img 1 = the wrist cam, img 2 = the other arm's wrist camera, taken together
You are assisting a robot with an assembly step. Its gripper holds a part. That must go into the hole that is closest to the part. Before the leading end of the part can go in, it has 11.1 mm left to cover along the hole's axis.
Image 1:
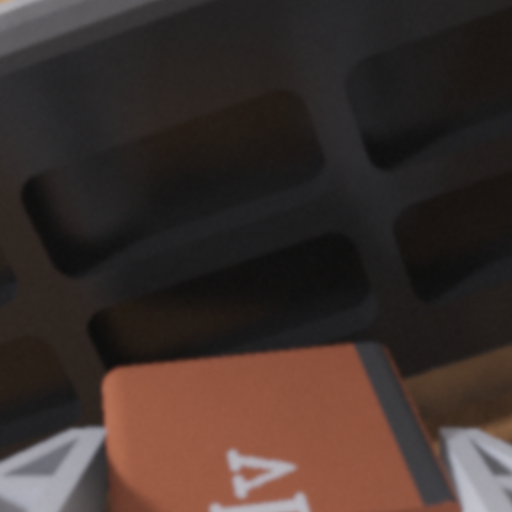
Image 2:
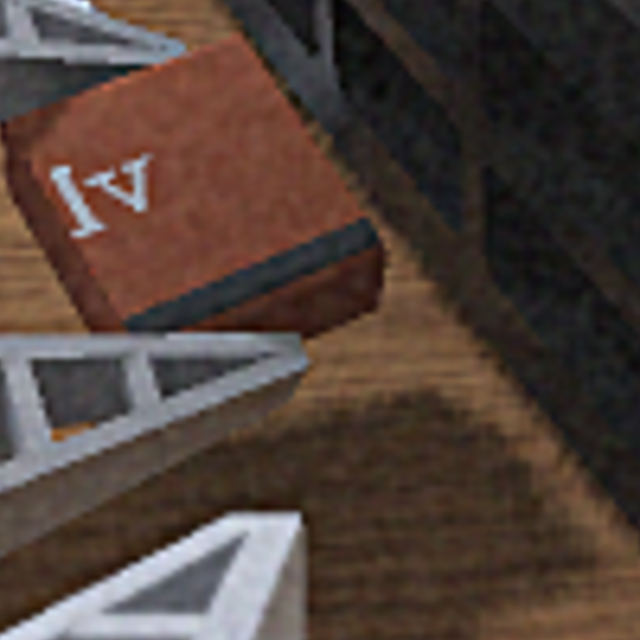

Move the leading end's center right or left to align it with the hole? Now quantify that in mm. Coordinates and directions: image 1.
Left, 1.5 mm

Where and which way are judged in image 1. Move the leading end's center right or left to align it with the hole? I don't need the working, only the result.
Left

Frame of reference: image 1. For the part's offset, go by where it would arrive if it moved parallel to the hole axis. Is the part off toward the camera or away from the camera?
away from the camera

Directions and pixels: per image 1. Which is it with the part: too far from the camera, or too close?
Too far from the camera, 5.1 mm.

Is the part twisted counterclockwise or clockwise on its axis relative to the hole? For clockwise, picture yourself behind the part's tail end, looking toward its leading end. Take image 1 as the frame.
Clockwise

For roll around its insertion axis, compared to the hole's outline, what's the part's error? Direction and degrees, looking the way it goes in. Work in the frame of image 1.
Clockwise 19°

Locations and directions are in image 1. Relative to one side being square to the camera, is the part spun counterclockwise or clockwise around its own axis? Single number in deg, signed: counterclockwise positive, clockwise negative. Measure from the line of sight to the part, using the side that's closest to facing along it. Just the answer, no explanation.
-11

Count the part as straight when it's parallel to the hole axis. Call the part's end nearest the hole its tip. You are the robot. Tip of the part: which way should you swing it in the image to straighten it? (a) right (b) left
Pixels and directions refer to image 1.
a

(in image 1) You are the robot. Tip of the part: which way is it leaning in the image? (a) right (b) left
b

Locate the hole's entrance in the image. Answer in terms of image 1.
[232, 319]

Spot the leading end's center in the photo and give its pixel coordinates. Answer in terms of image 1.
[249, 400]

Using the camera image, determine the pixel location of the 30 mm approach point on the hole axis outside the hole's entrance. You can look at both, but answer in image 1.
[240, 466]

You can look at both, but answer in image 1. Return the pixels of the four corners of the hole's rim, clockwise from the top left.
[78, 316], [349, 225], [383, 322], [124, 408]

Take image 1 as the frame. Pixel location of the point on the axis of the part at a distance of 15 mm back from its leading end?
[270, 480]

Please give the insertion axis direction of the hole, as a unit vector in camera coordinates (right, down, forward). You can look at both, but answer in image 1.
[-0.06, -0.43, 0.90]

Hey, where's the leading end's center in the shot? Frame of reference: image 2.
[307, 169]

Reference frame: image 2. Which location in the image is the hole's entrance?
[394, 106]

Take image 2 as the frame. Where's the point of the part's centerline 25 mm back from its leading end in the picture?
[107, 251]

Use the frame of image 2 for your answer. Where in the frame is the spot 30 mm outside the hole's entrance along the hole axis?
[145, 175]

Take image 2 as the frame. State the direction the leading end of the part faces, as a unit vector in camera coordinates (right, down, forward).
[0.84, -0.34, 0.43]

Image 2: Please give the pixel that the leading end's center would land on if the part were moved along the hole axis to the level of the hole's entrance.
[395, 144]

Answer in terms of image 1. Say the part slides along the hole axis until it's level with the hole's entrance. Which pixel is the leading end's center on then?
[246, 351]
